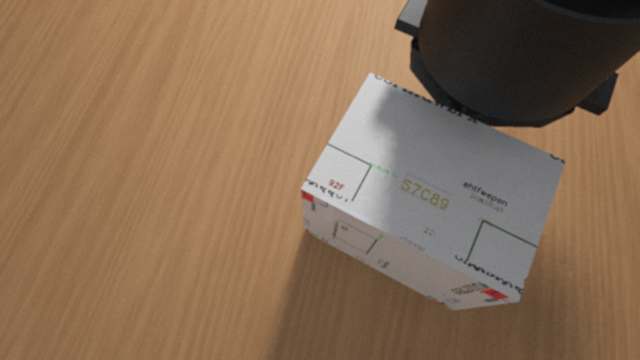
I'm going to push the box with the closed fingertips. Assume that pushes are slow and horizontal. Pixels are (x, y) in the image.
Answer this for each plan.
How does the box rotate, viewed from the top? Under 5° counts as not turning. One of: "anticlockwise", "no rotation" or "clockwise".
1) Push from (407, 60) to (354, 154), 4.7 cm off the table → anticlockwise
